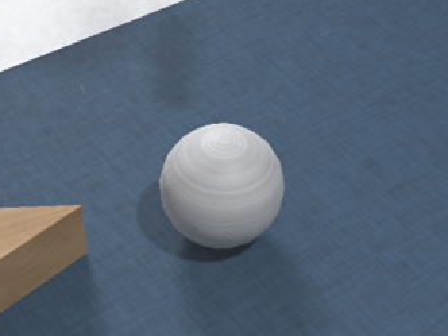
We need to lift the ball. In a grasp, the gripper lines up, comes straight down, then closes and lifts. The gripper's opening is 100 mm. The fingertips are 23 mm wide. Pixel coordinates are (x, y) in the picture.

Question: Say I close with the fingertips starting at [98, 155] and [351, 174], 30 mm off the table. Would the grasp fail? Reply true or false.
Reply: false
